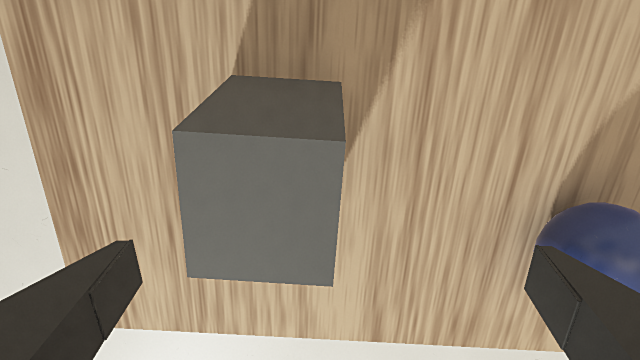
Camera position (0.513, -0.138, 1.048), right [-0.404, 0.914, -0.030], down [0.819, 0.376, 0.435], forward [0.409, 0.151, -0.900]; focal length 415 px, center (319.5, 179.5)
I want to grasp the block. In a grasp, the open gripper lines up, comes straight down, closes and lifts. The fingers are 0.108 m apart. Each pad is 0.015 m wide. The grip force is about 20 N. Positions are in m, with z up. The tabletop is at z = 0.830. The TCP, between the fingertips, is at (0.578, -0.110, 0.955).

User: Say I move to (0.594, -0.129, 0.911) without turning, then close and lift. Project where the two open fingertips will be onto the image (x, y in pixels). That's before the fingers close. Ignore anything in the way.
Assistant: (127, 206) and (411, 209)

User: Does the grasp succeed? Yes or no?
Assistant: Yes

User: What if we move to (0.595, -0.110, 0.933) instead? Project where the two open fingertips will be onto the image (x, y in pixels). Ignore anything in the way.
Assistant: (153, 260) and (469, 264)

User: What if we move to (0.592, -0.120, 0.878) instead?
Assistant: (179, 173) and (417, 175)
